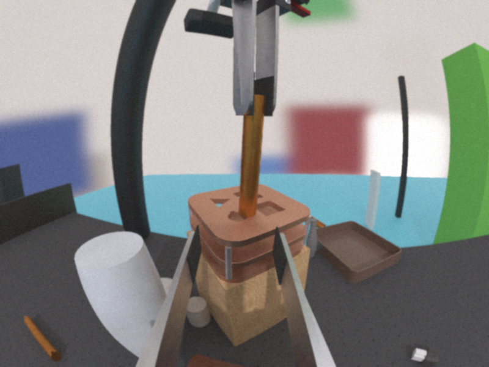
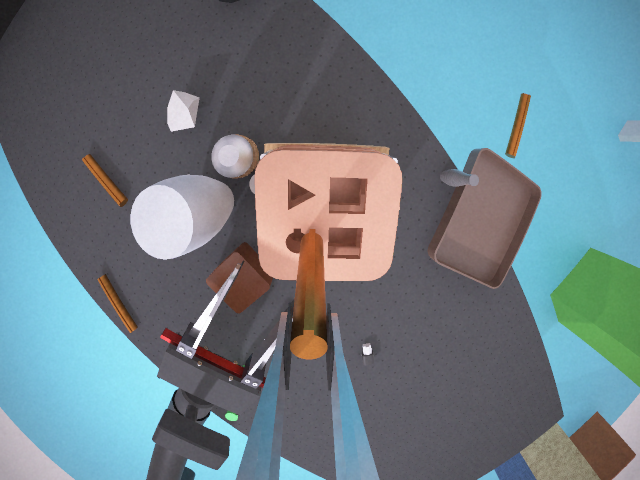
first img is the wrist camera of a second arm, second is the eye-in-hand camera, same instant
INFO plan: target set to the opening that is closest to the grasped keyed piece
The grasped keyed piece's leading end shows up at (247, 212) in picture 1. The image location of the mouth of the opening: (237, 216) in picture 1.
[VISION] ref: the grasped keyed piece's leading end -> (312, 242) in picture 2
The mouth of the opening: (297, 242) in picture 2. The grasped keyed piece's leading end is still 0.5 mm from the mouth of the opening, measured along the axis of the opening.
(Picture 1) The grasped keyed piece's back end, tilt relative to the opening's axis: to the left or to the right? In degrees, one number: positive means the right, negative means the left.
+1
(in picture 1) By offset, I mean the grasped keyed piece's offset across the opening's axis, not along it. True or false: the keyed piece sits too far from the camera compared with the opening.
True
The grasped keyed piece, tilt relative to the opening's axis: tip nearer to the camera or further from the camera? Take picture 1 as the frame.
Further
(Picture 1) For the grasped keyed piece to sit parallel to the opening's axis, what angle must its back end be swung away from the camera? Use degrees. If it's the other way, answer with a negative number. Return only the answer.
+3
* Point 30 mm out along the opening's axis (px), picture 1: (238, 183)
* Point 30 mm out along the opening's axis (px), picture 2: (294, 262)
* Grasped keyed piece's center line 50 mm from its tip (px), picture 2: (310, 282)
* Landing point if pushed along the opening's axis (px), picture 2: (312, 242)
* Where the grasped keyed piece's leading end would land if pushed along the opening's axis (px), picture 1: (247, 213)
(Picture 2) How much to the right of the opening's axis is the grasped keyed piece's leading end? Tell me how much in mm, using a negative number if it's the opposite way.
+10
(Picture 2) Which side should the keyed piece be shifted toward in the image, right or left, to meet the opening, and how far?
Left, 10 mm
